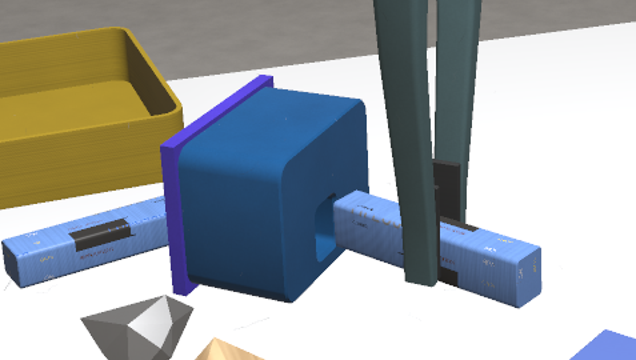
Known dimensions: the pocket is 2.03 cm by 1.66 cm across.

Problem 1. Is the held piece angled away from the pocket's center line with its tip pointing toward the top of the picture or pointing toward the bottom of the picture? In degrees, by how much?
Up, 7°
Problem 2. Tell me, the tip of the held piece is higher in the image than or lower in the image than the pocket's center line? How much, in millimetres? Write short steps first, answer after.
Tip at (346, 217), pocket at (326, 227)
Gap along the axis ≈ 8.4 mm
Pushed straight in, it lands at (326, 214)
Its miss has a component of 12.5 px toward the top of the picture
Scale that way ≈ 2.66 px/mm
Offset = 12.5 / 2.66 = 4.7 mm
=> Higher, 4.7 mm
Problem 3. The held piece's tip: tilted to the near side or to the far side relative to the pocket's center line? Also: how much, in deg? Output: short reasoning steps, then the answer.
If it were straight, the held piece would be seen about 67° from end-on
It's seen about 53° from end-on
Its rear end leans 67 - 53 = 14° to the near side, so its tip points to the far side
=> Far side, 14°
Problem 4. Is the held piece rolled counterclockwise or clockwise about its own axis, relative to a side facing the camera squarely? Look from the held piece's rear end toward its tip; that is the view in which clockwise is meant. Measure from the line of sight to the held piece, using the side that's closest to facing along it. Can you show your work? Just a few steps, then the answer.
Across its tip, its midline runs from (345, 195) to (347, 240)
Square to the camera, that would run from (354, 194) to (339, 241)
So it's rolled about 33° counterclockwise
=> Counterclockwise
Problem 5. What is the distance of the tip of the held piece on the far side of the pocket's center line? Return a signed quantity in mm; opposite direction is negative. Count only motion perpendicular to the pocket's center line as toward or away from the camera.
-2.5
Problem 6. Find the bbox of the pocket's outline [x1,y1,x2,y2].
[315, 194, 337, 260]
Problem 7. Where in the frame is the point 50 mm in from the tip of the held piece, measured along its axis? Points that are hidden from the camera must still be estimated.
(456, 253)
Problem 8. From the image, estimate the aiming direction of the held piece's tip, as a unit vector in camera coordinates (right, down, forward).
[-0.70, -0.18, 0.70]
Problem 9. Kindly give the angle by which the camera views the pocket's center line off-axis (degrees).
66°
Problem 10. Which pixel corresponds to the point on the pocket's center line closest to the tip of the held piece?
(347, 230)
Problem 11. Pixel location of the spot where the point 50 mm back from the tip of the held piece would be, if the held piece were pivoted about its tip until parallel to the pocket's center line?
(474, 240)
